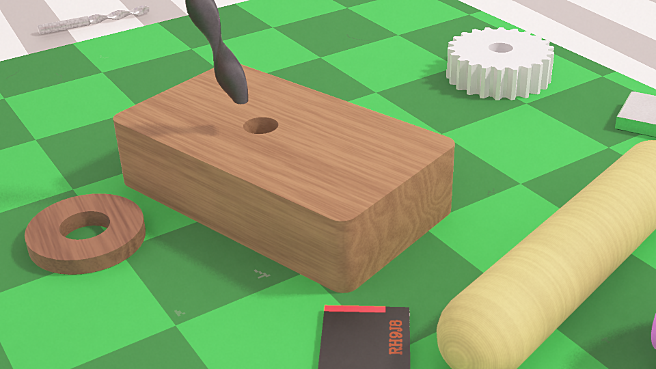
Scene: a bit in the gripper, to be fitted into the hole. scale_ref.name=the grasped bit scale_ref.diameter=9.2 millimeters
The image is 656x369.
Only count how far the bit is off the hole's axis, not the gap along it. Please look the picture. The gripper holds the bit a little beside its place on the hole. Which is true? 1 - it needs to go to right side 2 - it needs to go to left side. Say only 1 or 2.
1
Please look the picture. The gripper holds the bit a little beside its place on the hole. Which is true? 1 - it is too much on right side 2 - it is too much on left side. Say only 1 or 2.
2
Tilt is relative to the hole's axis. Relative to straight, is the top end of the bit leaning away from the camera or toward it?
It leans 4 degrees away from the camera.
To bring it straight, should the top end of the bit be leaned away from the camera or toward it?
Lean it 4 degrees toward the camera.
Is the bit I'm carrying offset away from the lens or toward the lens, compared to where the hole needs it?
It's offset toward the lens.
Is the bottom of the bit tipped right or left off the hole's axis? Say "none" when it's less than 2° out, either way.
right
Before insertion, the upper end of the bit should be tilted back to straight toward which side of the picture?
Right
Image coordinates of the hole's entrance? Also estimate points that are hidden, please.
(260, 125)
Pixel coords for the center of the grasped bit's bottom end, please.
(240, 100)
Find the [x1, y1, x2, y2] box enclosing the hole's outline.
[243, 117, 278, 134]
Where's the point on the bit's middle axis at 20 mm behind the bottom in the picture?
(217, 44)
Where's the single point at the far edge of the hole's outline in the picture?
(259, 117)
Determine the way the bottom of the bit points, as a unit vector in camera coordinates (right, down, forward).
[0.32, 0.82, 0.48]
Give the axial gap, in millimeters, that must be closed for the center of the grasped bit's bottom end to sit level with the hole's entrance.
10.9 mm
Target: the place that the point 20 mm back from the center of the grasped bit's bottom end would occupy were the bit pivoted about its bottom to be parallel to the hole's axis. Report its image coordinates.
(235, 42)
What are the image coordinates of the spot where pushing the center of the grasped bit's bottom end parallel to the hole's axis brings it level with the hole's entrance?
(243, 129)
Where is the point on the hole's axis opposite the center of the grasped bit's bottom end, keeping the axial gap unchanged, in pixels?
(258, 95)
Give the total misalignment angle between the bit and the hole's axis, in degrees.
17°
